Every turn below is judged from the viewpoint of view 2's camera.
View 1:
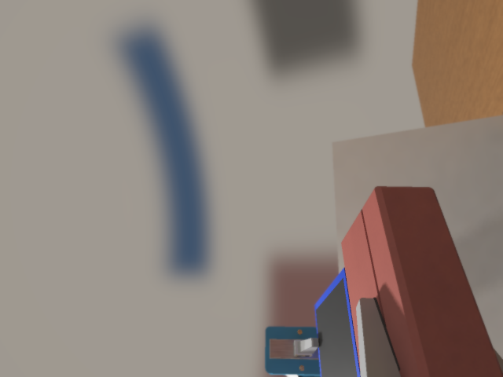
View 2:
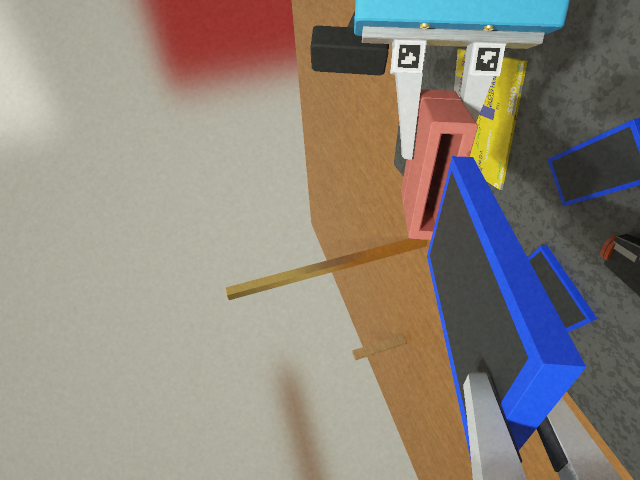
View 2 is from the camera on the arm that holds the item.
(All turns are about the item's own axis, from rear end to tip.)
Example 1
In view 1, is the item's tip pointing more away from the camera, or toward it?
toward

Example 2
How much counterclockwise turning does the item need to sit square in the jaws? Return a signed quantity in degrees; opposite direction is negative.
0
